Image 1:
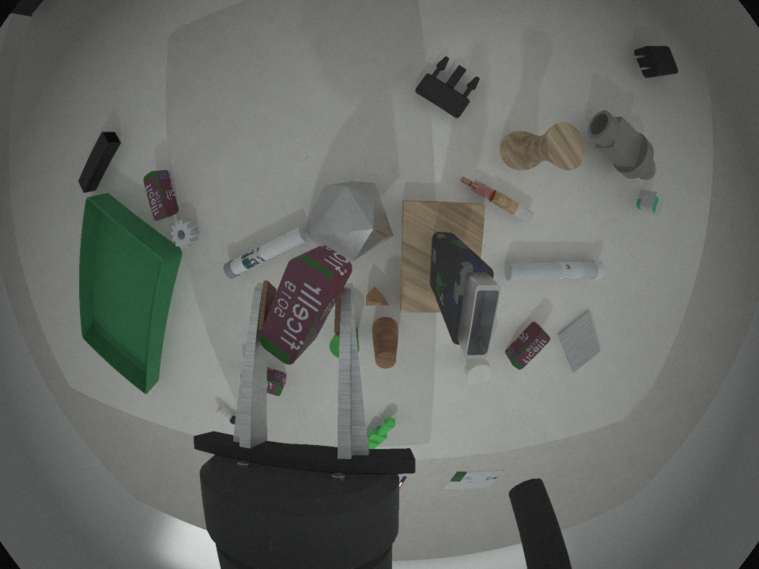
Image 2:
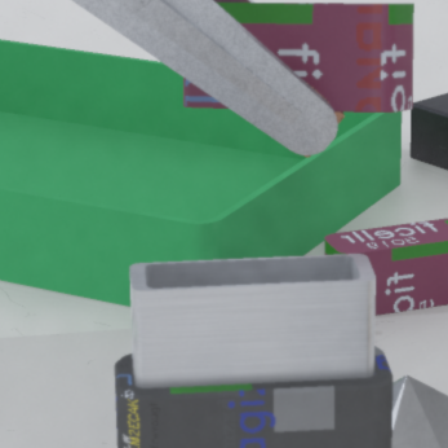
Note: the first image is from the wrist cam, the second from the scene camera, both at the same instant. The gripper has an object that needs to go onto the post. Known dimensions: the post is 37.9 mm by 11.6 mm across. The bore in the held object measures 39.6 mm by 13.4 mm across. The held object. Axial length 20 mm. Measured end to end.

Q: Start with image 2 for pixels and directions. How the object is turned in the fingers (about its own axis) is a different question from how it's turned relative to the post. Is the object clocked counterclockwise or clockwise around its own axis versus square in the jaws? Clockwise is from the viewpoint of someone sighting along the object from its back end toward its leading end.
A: Clockwise

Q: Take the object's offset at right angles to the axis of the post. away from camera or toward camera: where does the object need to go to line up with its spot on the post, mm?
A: toward camera, 72.7 mm

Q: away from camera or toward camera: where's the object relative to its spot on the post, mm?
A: away from camera, 72.7 mm

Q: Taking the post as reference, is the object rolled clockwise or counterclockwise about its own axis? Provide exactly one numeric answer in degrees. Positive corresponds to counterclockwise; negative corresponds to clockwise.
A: -29

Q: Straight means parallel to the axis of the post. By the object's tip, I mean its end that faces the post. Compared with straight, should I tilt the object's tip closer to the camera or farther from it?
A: Farther from the camera.

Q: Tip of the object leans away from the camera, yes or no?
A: No
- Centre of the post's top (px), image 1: [482, 324]
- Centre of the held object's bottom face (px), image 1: [315, 296]
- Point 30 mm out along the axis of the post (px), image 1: [506, 365]
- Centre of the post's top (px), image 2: [251, 272]
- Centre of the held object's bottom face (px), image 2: [296, 108]
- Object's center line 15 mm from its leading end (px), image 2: [297, 27]
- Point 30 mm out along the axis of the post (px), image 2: [249, 87]
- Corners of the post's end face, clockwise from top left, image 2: [129, 263], [366, 253], [377, 280], [132, 291]
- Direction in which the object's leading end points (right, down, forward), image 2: [0.00, 0.99, 0.13]
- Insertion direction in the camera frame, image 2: [0.01, 0.93, 0.37]
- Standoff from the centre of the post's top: 3.9 mm
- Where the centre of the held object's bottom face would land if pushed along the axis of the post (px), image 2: [296, 128]
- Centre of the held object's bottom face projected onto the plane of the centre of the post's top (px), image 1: [317, 292]
